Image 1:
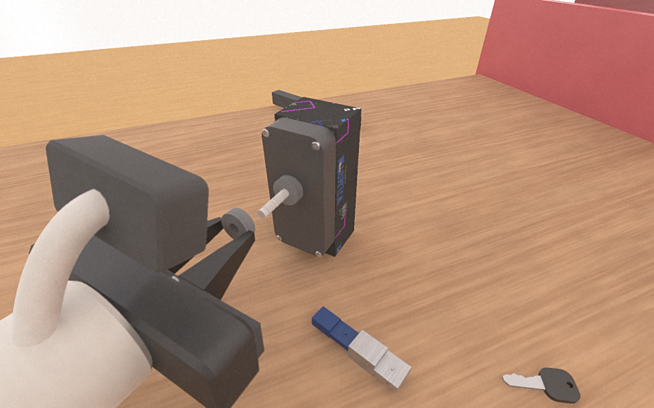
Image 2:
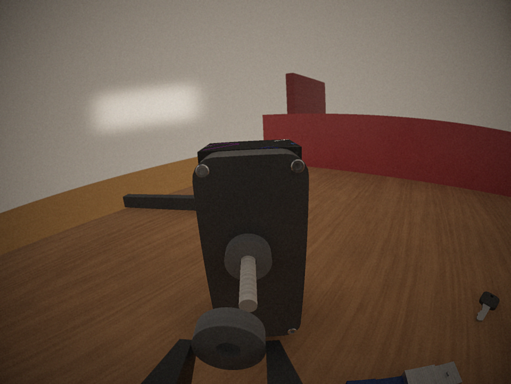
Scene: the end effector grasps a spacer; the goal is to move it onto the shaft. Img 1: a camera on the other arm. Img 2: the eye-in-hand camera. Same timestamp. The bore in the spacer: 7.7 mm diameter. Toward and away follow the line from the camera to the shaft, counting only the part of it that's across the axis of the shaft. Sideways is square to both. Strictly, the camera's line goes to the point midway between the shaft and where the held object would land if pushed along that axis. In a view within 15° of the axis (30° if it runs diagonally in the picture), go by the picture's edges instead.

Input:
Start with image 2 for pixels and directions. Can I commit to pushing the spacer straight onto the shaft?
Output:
Not yet. Swing the spacer's tail end 3 deg to the far side, pivoting on its leading end. Shift the spacer 5.8 mm right. Then push it straight on.
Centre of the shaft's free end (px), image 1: (261, 214)
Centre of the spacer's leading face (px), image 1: (242, 221)
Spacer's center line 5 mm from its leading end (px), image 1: (237, 225)
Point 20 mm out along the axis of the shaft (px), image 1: (242, 231)
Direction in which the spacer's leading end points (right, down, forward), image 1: [0.50, -0.49, 0.71]
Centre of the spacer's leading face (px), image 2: (230, 331)
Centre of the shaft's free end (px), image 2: (248, 306)
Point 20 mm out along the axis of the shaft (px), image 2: (248, 349)
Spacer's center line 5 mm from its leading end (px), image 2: (229, 342)
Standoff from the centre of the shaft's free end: 13.1 mm
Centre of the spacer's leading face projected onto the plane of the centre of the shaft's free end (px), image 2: (232, 304)
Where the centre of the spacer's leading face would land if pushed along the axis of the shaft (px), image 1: (254, 211)
